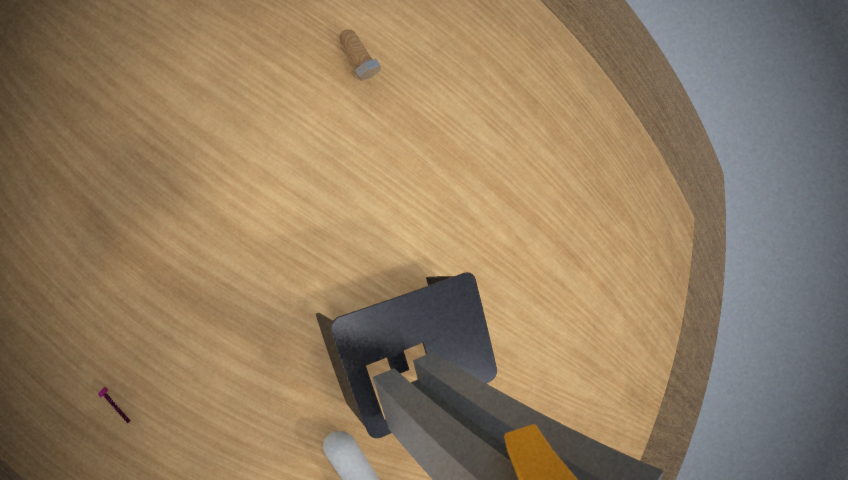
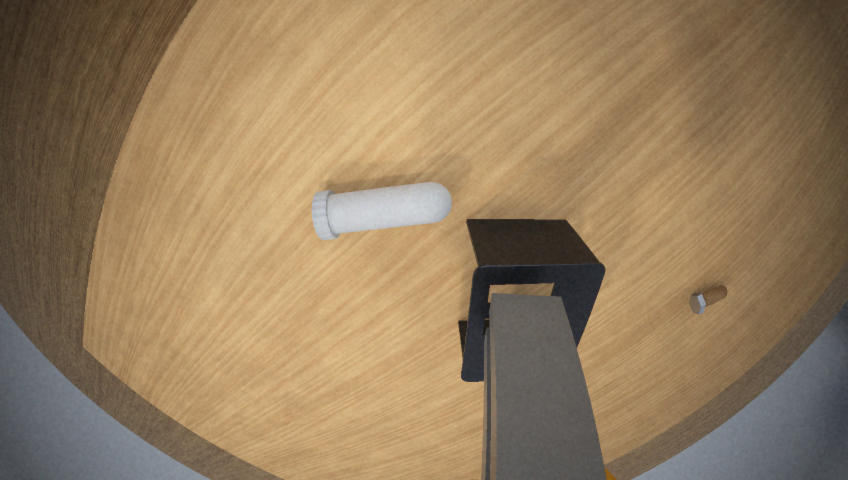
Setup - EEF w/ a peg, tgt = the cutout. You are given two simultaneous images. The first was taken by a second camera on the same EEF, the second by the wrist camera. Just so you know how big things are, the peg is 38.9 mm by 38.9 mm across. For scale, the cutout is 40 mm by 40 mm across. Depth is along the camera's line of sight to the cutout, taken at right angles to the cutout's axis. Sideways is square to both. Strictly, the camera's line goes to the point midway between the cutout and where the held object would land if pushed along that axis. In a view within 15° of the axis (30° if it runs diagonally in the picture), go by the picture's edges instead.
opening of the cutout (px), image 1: (404, 382)
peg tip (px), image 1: (410, 391)
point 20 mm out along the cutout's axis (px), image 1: (419, 391)
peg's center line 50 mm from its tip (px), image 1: (458, 432)
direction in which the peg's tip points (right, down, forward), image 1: [-0.46, -0.03, 0.89]
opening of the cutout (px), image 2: (518, 310)
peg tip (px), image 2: (521, 321)
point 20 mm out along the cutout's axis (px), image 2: (525, 333)
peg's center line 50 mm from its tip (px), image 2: (529, 391)
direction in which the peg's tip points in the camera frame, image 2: [0.15, -0.47, 0.87]
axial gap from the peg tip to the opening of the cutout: 12.4 mm
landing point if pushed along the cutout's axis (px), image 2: (516, 307)
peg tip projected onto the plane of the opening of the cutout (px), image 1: (401, 385)

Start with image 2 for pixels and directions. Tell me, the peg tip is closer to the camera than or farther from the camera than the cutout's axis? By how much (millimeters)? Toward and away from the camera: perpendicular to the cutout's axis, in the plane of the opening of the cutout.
closer, 2.8 mm

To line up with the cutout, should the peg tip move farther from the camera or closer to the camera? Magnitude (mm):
farther, 2.8 mm

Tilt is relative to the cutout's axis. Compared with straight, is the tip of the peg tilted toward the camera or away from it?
The tip is tilted 4° away from the camera.

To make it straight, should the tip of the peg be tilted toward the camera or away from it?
The tip should be tilted 4° toward the camera.

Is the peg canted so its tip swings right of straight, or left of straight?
Right

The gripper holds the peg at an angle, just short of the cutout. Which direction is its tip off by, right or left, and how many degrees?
Right, 7 degrees

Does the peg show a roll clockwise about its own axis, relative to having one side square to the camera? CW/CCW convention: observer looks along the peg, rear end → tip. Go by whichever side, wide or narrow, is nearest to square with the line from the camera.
yes

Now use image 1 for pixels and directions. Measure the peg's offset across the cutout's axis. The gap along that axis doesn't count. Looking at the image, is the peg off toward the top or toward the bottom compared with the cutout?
It's off toward the bottom of the image.

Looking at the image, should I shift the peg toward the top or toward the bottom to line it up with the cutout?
Shift it toward the top of the image.
